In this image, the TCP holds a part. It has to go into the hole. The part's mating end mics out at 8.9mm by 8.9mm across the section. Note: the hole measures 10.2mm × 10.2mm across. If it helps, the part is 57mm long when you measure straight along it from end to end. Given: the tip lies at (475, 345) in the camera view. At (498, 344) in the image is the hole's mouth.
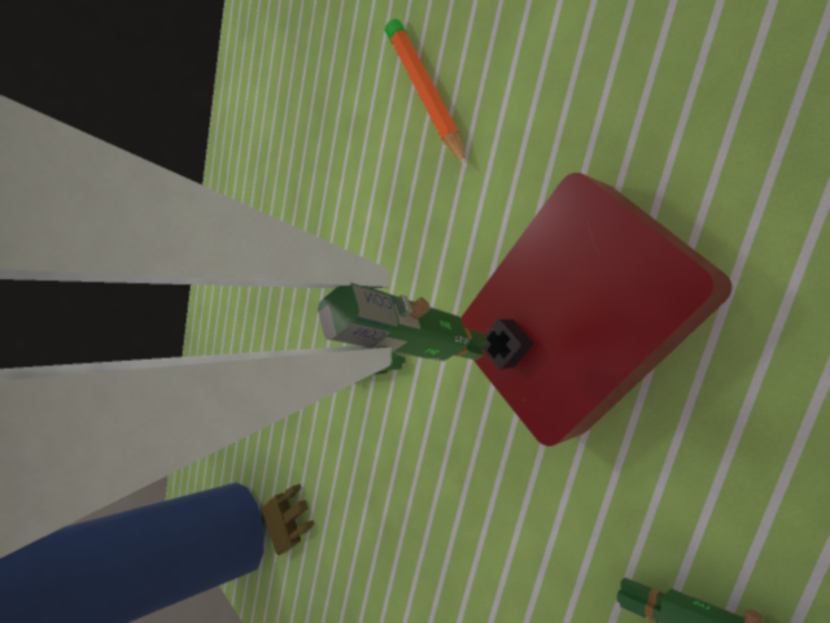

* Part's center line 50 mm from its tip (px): (359, 315)
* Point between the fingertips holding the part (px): (377, 317)
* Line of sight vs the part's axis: 34°
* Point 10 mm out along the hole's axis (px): (481, 346)
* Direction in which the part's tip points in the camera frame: [0.63, 0.19, 0.75]
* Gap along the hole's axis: 21.5 mm
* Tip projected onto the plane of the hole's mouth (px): (513, 341)
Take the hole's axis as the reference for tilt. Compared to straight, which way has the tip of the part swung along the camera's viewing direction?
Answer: Away from the camera
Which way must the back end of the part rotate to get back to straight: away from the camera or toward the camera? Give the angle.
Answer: Away from the camera, 5°
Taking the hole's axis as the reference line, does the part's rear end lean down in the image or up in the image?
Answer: Up
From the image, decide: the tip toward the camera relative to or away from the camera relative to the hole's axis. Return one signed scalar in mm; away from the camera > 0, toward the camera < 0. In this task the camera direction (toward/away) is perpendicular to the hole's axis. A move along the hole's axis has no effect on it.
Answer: -6.3
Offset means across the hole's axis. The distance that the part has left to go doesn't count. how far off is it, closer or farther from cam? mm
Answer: closer, 6.3 mm
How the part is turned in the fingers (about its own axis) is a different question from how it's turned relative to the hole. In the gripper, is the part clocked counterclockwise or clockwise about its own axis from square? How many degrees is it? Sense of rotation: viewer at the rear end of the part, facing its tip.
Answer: Counterclockwise, 31°
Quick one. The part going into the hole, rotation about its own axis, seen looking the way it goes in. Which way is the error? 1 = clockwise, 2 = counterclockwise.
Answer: 1
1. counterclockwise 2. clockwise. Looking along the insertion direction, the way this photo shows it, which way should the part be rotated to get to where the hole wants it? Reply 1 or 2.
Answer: 1
